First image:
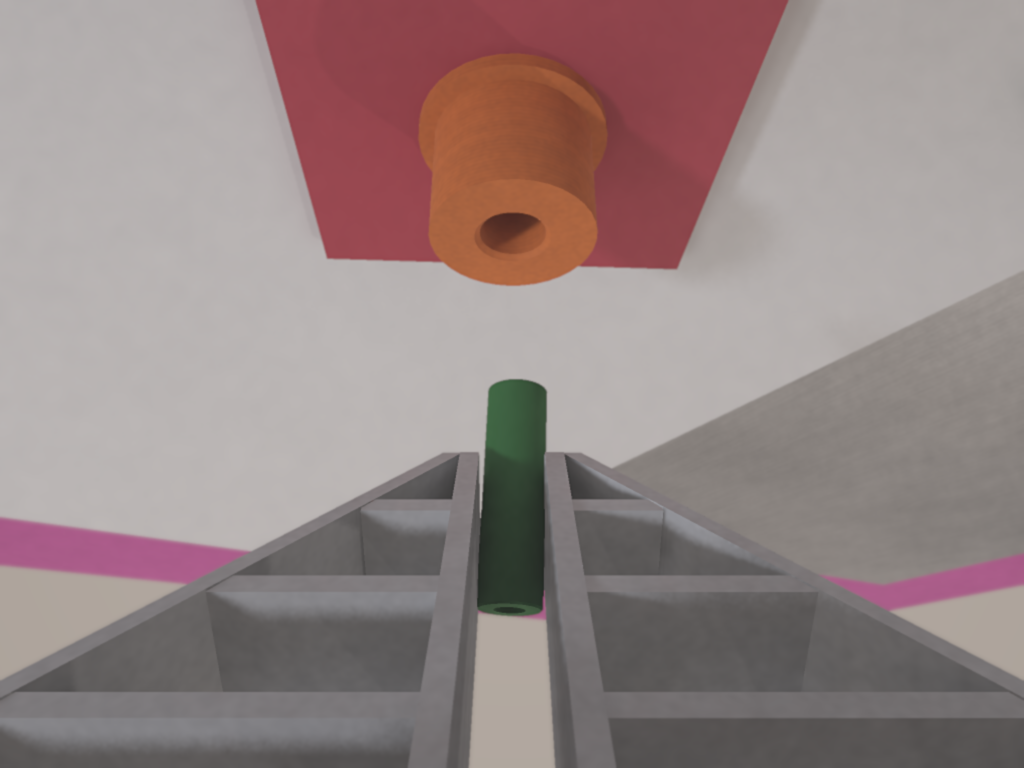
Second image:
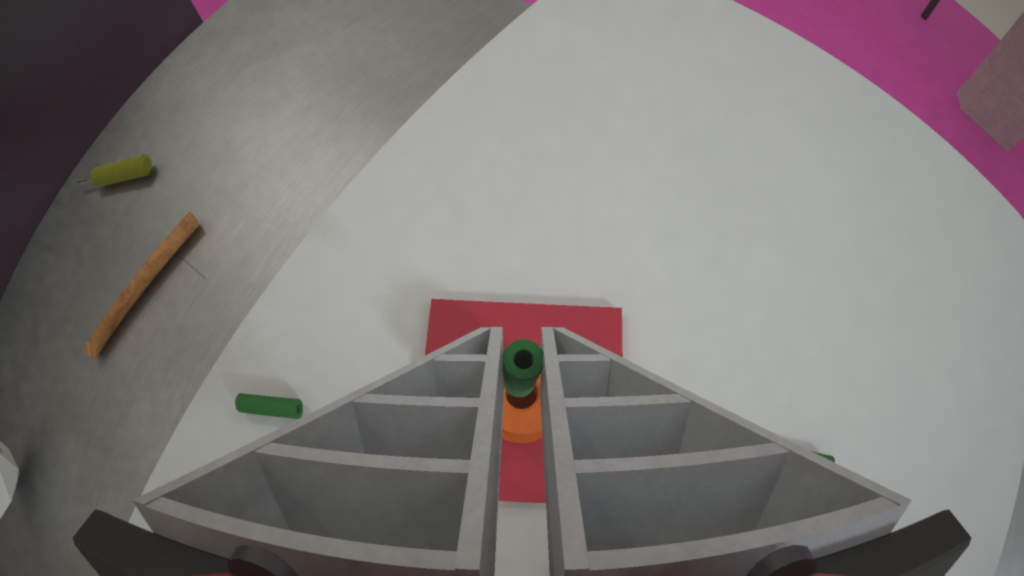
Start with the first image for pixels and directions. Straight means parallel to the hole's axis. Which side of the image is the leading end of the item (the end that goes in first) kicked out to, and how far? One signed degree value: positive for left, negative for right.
-2.1°
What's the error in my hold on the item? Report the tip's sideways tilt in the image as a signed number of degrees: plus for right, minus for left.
2.1°
